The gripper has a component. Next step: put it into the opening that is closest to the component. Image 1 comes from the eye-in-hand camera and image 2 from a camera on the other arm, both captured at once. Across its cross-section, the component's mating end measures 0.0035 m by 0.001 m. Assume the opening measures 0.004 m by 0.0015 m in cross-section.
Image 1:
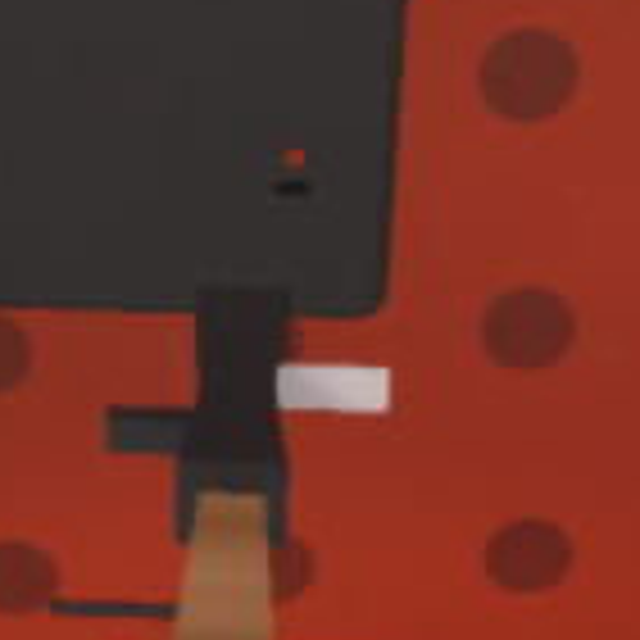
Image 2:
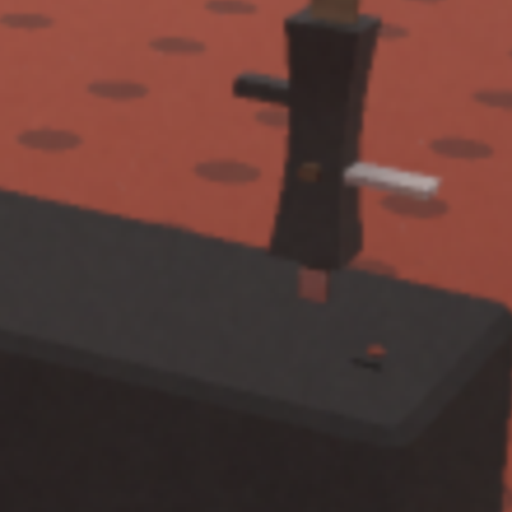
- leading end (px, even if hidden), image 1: [244, 294]
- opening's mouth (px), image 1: [293, 188]
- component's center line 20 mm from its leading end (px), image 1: [237, 409]
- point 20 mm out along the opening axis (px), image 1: [293, 283]
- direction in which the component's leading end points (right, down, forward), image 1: [-0.01, -0.32, 0.95]
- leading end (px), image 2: [312, 298]
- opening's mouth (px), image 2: [365, 364]
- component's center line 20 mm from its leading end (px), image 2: [325, 130]
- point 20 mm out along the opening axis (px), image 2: [378, 200]
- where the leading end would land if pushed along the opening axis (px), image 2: [306, 376]
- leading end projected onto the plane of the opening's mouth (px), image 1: [246, 248]
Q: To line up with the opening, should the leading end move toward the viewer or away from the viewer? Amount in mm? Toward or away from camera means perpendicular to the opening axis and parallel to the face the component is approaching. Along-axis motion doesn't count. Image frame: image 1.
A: 7 mm toward
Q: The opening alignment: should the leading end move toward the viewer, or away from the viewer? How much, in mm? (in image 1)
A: 7 mm toward
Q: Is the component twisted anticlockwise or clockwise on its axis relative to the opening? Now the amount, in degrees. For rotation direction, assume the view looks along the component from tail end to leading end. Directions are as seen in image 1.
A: Unclear from this view: probably between 18° clockwise and 16° anticlockwise. I'd look again from closer, or from another side.
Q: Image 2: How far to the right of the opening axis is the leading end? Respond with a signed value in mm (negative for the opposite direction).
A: -7
